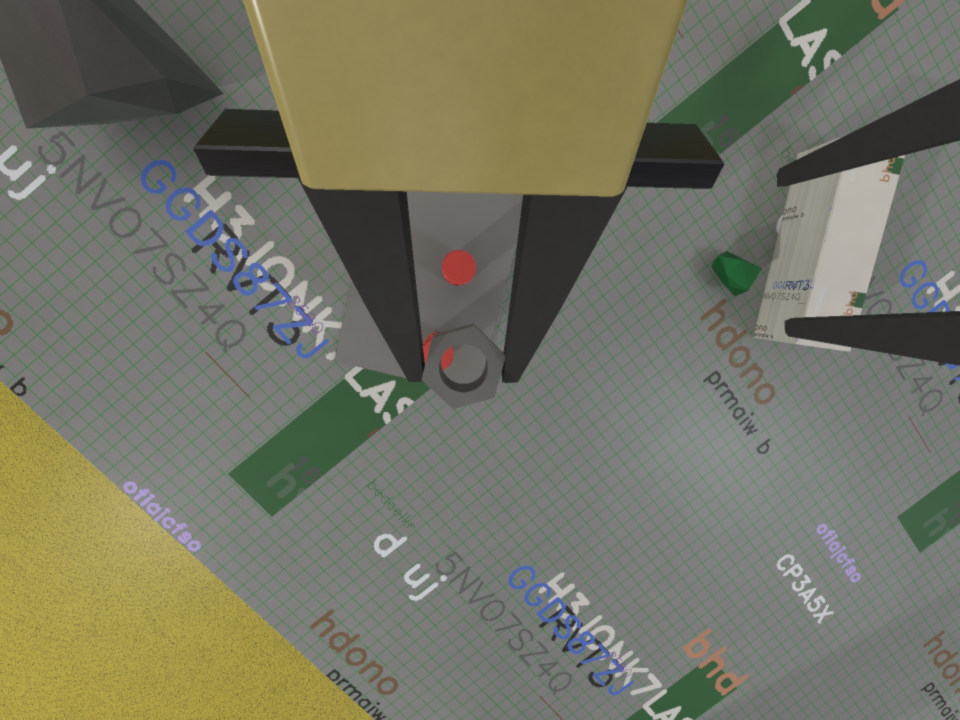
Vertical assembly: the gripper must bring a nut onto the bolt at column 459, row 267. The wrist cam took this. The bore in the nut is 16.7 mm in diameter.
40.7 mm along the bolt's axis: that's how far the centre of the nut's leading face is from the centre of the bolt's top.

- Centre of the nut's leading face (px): (463, 361)
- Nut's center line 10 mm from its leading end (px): (463, 366)
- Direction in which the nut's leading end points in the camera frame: [-0.04, -0.16, 0.99]
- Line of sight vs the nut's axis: 10°
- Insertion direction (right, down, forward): [-0.08, -0.16, 0.98]
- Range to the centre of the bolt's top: 19.3 cm
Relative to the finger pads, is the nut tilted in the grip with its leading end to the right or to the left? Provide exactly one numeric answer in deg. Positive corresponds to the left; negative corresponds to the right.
0
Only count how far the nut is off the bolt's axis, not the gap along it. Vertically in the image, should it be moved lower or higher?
Higher
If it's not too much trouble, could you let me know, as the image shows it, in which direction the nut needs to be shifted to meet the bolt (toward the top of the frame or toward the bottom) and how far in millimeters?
Toward the top of the frame, 36.6 mm
